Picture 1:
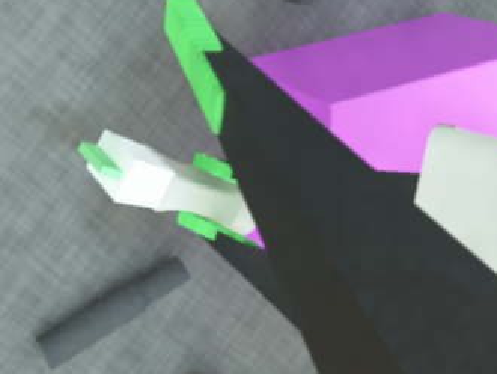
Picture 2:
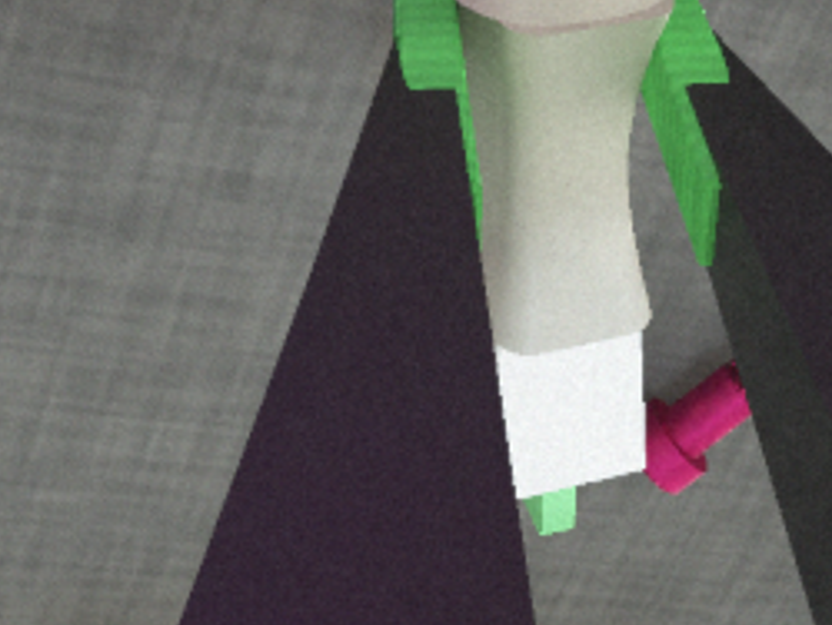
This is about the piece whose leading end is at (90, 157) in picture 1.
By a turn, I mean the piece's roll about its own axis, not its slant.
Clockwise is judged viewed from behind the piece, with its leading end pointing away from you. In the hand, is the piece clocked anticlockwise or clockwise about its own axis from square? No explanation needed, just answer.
Anticlockwise
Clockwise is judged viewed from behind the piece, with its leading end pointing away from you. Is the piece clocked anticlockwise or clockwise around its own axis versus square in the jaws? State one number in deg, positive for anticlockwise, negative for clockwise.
15.0
